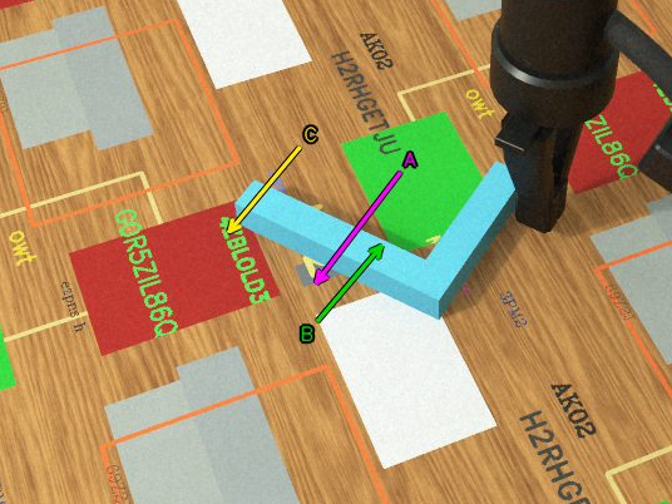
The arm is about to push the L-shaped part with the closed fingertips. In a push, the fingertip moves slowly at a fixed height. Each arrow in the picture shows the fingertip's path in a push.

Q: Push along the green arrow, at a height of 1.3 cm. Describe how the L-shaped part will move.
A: It slides along with almost no turn.
